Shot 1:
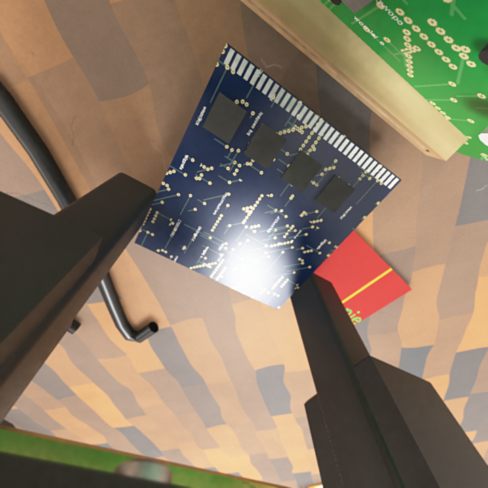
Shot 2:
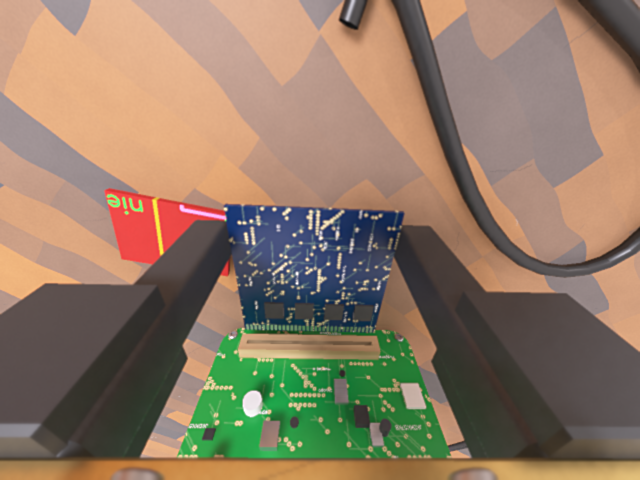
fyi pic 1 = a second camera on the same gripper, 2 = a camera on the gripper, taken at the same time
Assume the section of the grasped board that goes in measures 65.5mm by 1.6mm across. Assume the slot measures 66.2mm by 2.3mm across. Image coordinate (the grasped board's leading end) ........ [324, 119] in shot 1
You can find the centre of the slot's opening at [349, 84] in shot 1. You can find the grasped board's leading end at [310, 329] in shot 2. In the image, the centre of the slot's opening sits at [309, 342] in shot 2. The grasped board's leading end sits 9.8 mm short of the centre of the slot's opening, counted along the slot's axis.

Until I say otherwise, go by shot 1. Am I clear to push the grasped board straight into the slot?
Yes. It's lined up and straight, so guide it straight in.
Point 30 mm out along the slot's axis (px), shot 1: [282, 180]
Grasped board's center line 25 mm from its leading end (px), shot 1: [273, 191]
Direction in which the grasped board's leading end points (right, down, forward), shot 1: [0.52, -0.73, -0.44]
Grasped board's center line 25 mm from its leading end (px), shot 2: [311, 293]
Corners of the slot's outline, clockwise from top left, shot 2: [248, 339], [370, 341], [371, 345], [247, 343]
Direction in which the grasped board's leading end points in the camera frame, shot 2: [-0.05, 0.85, 0.52]
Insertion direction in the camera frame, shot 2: [-0.04, 0.85, 0.52]
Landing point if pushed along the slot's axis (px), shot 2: [309, 342]
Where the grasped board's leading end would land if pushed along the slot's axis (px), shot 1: [348, 85]
